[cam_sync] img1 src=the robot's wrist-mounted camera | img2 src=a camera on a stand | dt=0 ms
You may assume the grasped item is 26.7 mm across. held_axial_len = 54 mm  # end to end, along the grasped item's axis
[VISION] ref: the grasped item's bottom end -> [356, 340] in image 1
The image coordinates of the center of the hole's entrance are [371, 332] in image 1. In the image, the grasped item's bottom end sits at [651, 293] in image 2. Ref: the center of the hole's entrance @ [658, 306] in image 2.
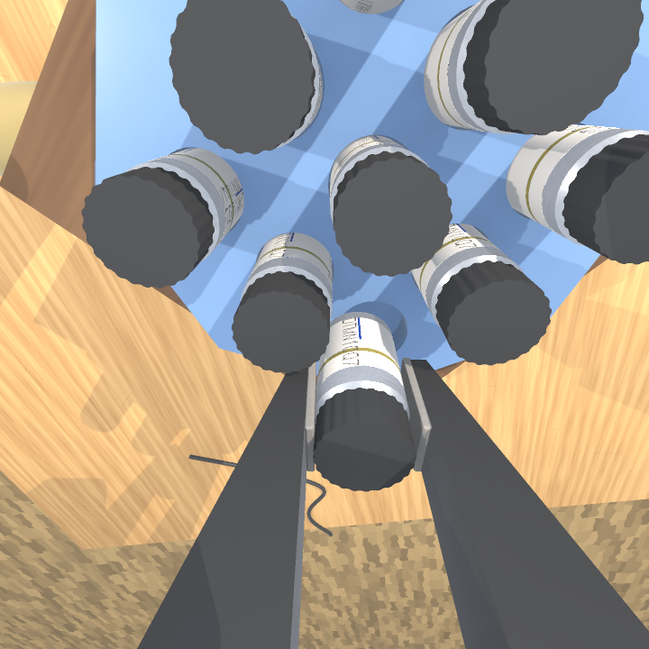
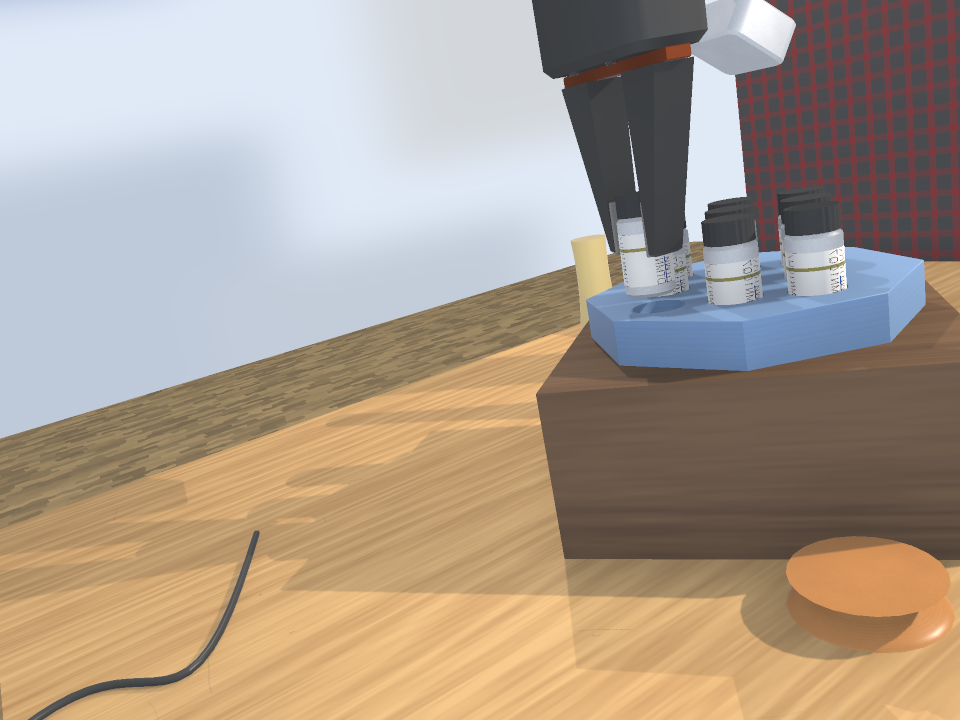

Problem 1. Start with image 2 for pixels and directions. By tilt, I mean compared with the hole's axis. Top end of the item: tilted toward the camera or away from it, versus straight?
Away

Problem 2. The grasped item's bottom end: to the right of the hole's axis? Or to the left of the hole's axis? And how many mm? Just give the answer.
3 mm left

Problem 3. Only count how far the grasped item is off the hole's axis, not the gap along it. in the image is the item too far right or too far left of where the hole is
too far left

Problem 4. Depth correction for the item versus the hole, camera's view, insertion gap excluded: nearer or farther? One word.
nearer

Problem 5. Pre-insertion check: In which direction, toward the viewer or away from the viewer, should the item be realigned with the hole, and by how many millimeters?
Toward the viewer, 6 mm

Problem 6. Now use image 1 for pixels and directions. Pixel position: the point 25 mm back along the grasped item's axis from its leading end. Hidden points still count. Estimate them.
[359, 383]

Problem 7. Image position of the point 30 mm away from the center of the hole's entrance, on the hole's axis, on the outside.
[380, 383]

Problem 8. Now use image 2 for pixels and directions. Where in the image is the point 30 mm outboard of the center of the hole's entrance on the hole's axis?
[651, 250]

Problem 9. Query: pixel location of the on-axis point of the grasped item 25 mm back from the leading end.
[645, 247]

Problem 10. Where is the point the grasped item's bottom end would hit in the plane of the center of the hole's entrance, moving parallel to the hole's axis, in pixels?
[652, 304]

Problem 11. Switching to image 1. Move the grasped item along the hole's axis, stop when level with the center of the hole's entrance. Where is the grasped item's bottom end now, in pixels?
[355, 331]
